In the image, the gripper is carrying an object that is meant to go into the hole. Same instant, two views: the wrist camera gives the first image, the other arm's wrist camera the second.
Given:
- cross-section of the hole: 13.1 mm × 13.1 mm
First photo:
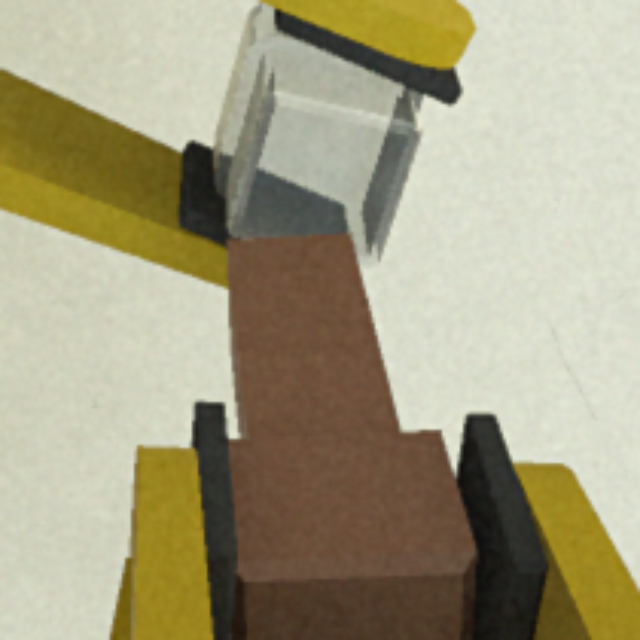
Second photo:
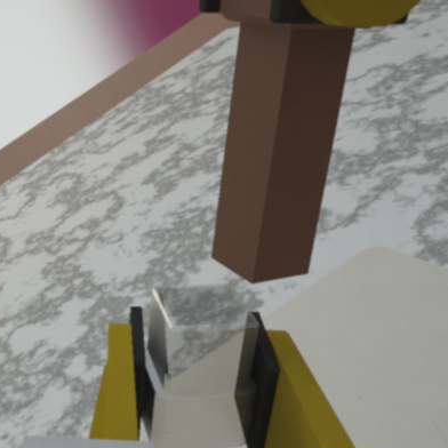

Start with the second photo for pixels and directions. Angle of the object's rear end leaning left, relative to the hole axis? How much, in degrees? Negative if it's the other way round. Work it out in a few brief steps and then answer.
Leading end at (258, 265)
30 mm back along its center line: (287, 85)
If it were straight, that would be at (288, 87)
The difference has a component of 1.7 px left
At about 6.84 px/mm, that's 1.7 / 6.84 = 0.2 mm
Its rear end leans asin(0.2 / 30) = 0° that way
=> 0
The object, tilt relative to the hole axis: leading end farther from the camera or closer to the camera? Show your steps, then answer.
Leading end at (258, 265)
30 mm back along its center line: (287, 85)
If it were straight, that would be at (288, 87)
The difference has a component of 2.2 px farther from the camera
At about 1.34 px/mm, that's 2.2 / 1.34 = 1.6 mm
Its rear end leans asin(1.6 / 30) = 3° that way, so its leading end points closer to the camera
=> closer
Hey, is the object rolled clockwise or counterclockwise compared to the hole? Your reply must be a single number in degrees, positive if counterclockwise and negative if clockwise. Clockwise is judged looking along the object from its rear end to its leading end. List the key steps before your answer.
Across its leading end, its midline runs from (230, 270) to (285, 261)
Matched to the hole, that would run from (226, 266) to (290, 264)
So it's rolled about 16° counterclockwise
=> 16
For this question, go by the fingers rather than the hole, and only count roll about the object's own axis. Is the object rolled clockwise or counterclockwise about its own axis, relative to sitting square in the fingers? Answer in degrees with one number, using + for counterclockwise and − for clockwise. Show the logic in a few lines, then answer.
Across its leading end, its midline runs from (230, 270) to (285, 261)
Square in the fingers, that would run from (228, 269) to (287, 262)
So it's rolled about 6° counterclockwise
=> 6
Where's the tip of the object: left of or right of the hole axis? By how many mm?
8.3 mm right
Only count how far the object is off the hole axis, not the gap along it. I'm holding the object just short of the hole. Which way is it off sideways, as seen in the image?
Right.
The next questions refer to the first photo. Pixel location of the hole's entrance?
(323, 182)
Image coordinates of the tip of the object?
(289, 291)
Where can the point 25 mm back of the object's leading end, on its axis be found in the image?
(312, 426)
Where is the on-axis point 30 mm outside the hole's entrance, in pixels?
(339, 318)
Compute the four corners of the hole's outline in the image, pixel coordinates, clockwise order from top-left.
(275, 104), (409, 136), (368, 258), (239, 227)
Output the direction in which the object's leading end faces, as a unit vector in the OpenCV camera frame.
[0.04, -0.49, 0.87]
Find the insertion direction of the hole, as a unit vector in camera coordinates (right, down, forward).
[0.09, -0.46, 0.88]
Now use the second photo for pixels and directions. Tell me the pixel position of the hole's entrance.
(203, 304)
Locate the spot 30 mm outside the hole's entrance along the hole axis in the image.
(225, 138)
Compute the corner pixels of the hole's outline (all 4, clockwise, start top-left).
(158, 288), (227, 285), (251, 322), (177, 326)
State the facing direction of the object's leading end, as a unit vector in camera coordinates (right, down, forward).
[-0.03, 0.90, 0.43]
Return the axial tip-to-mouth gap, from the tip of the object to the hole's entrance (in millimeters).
8.0
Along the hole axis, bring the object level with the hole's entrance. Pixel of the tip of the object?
(251, 305)
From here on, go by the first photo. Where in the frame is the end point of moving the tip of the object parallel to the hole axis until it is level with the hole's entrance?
(287, 257)
